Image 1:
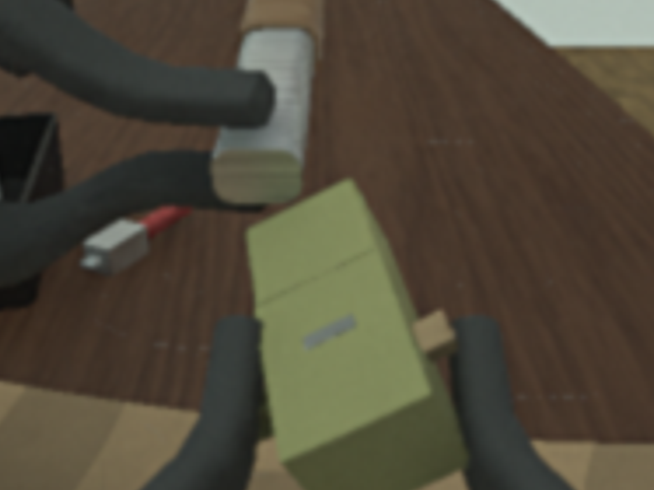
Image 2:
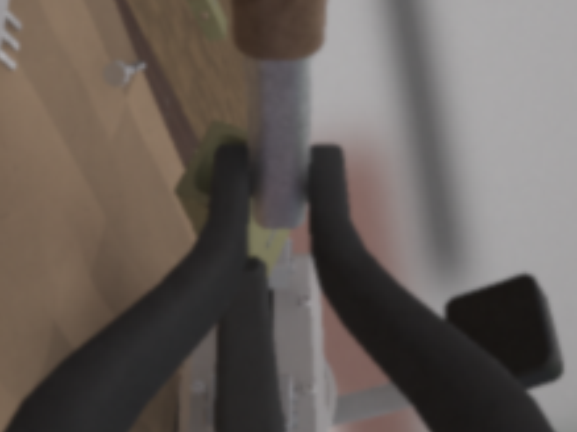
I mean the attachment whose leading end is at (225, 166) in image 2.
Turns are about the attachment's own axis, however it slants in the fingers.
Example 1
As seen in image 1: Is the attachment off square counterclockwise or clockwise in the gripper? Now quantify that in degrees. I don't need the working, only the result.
counterclockwise, 25°

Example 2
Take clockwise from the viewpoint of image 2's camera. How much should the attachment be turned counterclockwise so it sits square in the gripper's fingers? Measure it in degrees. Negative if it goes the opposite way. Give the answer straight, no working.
25
